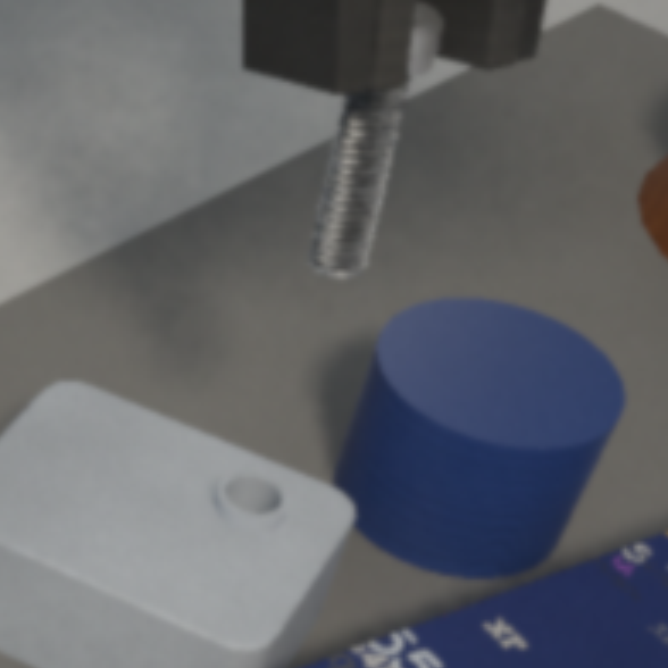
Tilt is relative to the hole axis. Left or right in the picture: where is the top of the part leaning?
Left
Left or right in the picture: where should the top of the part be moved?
Right
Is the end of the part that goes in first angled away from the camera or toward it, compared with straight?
toward
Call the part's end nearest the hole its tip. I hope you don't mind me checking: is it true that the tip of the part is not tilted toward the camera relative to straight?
No
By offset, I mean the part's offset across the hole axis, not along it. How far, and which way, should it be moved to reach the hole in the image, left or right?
1.7 mm left
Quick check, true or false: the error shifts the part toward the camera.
True
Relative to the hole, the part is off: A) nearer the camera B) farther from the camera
A
